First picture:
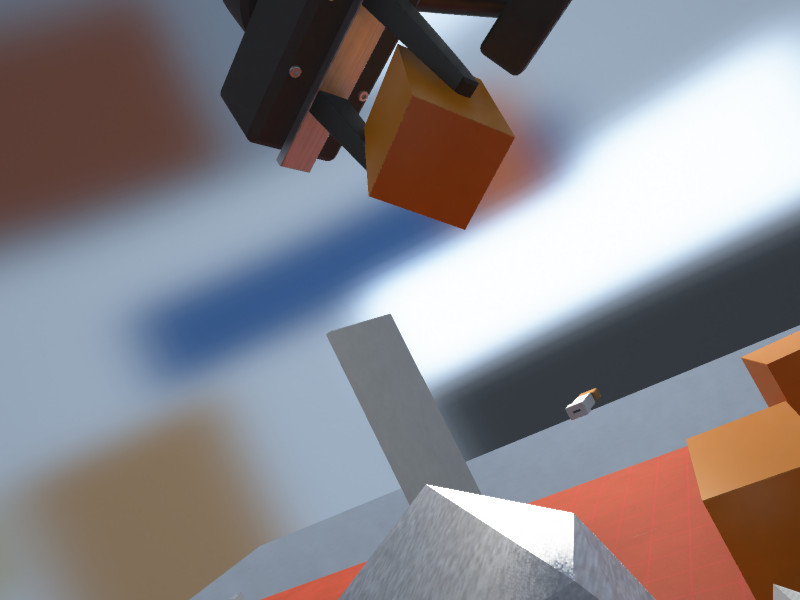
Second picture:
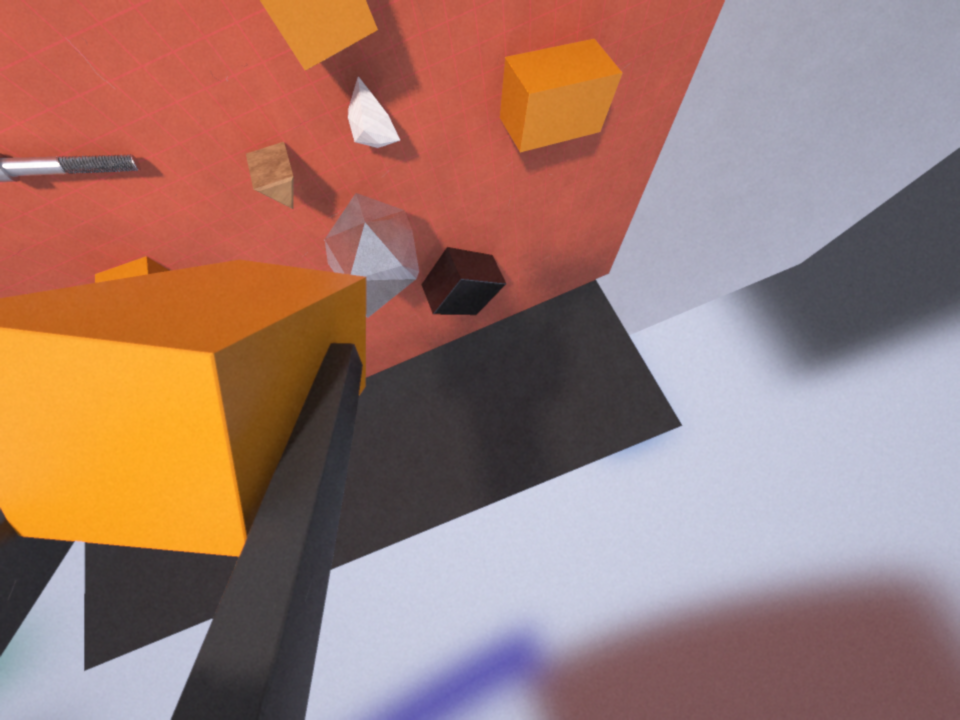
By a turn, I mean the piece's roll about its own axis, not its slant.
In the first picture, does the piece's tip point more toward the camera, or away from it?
toward
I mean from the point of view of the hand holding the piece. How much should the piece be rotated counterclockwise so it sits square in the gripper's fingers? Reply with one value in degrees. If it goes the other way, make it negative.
6.8
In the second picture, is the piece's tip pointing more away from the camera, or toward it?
away
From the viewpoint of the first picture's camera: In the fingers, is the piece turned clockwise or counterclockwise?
counterclockwise
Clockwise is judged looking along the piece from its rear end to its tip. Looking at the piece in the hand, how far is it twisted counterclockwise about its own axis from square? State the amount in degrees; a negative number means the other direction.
-6.8
